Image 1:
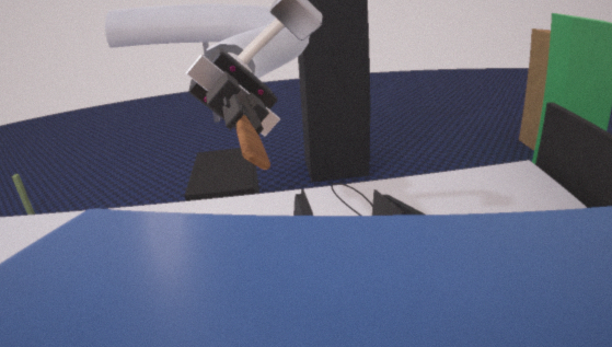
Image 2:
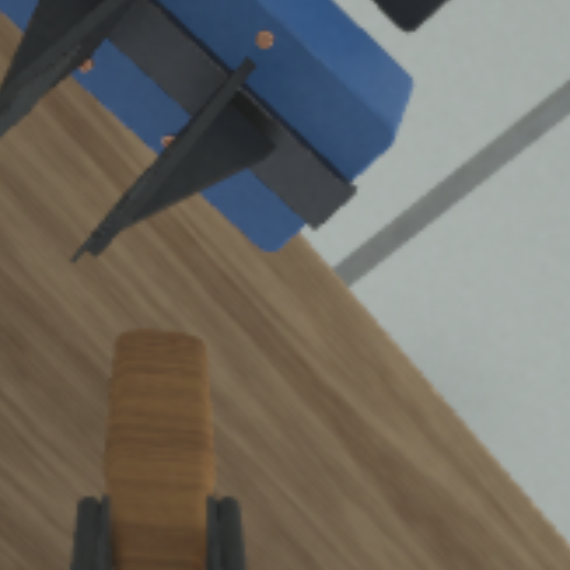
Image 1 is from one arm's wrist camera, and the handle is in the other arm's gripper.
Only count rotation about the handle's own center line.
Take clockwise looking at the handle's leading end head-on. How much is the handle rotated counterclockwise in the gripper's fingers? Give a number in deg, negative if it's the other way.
5.1
